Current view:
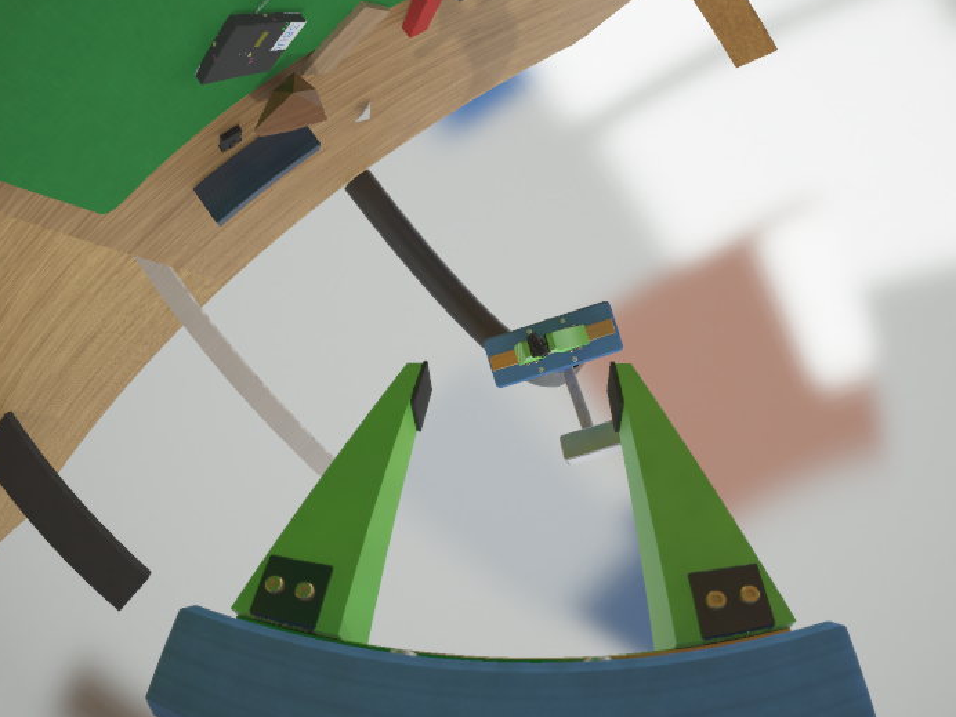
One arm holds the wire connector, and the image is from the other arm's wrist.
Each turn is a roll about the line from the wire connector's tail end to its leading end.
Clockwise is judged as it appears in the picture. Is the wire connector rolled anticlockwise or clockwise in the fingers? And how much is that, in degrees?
18° anticlockwise

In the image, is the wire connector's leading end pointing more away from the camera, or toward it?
Toward
